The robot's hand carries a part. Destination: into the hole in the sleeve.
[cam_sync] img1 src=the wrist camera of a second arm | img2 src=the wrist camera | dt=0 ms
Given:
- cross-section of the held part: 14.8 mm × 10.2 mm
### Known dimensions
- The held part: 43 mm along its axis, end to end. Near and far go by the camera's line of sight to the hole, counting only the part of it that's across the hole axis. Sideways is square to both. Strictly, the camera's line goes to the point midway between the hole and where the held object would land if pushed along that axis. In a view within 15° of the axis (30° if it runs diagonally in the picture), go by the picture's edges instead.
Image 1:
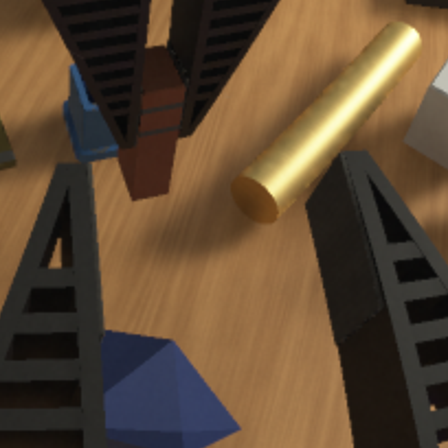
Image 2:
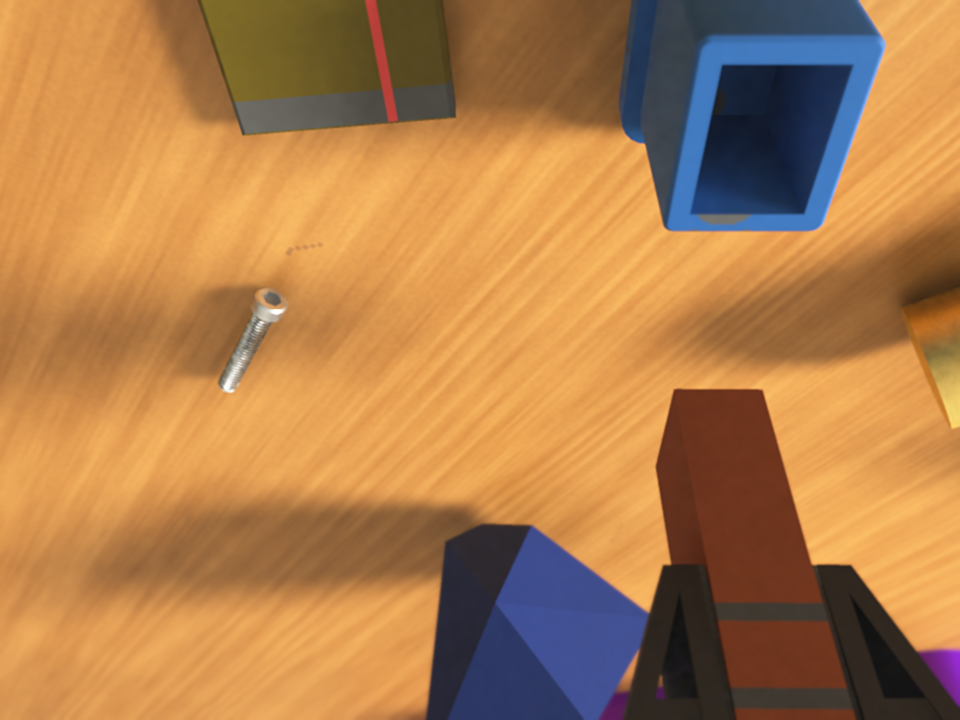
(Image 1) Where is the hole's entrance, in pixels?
x=100, y=82

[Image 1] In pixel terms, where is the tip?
x=142, y=177

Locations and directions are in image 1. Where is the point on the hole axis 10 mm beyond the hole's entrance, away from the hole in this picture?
x=102, y=59

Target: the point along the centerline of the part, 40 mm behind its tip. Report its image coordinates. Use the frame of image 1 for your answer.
x=153, y=75

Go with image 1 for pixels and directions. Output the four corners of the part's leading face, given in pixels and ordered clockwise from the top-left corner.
x=118, y=161, x=151, y=154, x=166, y=193, x=132, y=201

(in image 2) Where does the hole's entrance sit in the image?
x=765, y=144

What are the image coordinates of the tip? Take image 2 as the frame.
x=705, y=427

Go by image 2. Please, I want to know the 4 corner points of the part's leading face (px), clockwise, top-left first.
x=676, y=388, x=757, y=389, x=732, y=462, x=658, y=461

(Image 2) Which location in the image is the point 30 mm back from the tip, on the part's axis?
x=756, y=664

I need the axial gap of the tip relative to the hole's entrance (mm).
2 mm

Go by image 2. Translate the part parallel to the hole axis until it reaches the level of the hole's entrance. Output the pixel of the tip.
x=703, y=416

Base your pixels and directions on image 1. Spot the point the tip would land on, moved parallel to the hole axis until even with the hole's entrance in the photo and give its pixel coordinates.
x=141, y=180

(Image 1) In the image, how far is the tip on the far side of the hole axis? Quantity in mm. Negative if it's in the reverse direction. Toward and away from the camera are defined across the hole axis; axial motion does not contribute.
-36

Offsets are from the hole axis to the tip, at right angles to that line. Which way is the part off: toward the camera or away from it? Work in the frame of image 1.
Toward the camera, 36 mm.

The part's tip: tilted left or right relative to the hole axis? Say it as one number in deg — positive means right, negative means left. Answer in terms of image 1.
0

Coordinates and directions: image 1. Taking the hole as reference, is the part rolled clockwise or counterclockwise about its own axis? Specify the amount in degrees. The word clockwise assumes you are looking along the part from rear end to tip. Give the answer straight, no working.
0 degrees

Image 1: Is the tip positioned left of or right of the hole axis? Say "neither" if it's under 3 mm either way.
right

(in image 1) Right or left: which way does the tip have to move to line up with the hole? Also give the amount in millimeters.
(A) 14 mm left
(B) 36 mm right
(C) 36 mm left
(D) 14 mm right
A

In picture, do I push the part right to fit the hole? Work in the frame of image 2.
Yes
